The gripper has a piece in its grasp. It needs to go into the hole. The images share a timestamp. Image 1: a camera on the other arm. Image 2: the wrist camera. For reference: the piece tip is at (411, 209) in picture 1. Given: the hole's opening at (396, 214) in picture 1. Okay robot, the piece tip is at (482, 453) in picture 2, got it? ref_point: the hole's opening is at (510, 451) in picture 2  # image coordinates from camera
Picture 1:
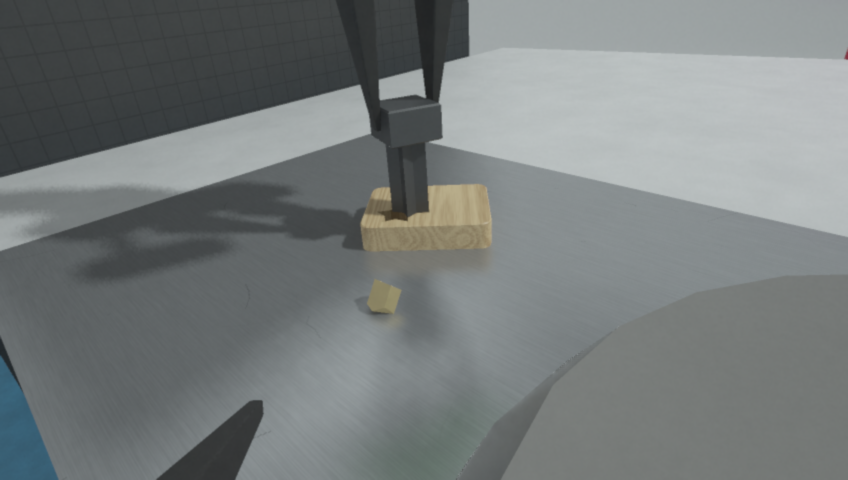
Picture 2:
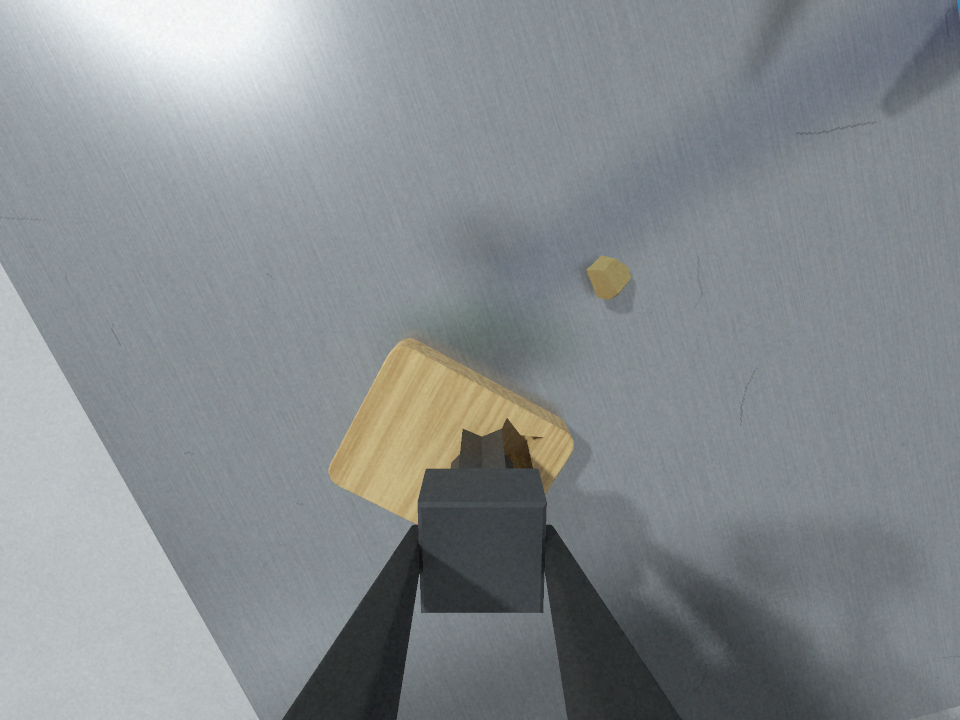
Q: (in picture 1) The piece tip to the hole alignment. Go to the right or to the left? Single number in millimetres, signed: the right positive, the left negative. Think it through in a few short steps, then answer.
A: Leading end at (411, 209), hole at (396, 214)
Gap along the axis ≈ 0.2 mm
Pushed straight in, it lands at (411, 209)
Its miss has a component of 15.7 px to the right
Scale that way ≈ 1.61 px/mm
Offset = 15.7 / 1.61 = 9.8 mm
Answer: -9.8
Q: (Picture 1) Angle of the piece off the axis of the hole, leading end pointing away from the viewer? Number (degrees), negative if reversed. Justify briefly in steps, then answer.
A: If it were straight, the piece would be seen about 66° from end-on
It's seen about 66° from end-on
Its tail end leans 66 - 66 = 0°
Answer: 0
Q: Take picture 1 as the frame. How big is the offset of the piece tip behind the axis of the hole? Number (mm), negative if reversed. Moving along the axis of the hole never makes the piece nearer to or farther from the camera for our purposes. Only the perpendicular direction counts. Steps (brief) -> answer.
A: Picture 1: leading end at (411, 209), hole at (396, 214)
Picture 2: leading end at (482, 453), hole at (510, 451)
Let g be the gap along the axis, d the offset away from picture 1's camera, and s the offset to the right in picture 1
s ≈ 9.8 mm
In picture 1 it looks 2.1 mm out along the axis: 0.91 g + 0.42 d - 0.01 s = 2.1
In picture 2 it looks -0.6 mm out along the axis: 0.4 g + 0.79 d - 0.46 s = -0.6
Solving: g = 0.2 mm, d = 4.9 mm
Answer: 4.9
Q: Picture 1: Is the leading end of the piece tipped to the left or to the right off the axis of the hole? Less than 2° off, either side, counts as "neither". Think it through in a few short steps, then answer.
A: Leading end at (411, 209)
50 mm back along its center line: (405, 130)
If it were straight, that would be at (405, 130)
The difference has a component of 0.0 px to the right
At about 1.73 px/mm, that's 0.0 / 1.73 = 0.0 mm
Its tail end leans asin(0.0 / 50) = 0° that way
Answer: neither
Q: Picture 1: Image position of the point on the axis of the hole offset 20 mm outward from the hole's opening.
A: (393, 183)
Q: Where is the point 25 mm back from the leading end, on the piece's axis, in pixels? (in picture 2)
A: (482, 484)
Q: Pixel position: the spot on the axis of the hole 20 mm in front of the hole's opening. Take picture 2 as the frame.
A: (514, 475)
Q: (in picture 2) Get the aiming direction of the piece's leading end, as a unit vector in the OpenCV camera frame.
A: [0.00, -0.23, 0.97]
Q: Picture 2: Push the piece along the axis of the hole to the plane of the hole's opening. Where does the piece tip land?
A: (482, 453)
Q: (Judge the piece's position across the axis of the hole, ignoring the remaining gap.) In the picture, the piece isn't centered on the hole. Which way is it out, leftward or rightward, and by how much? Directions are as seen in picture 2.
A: Leftward, 10.9 mm
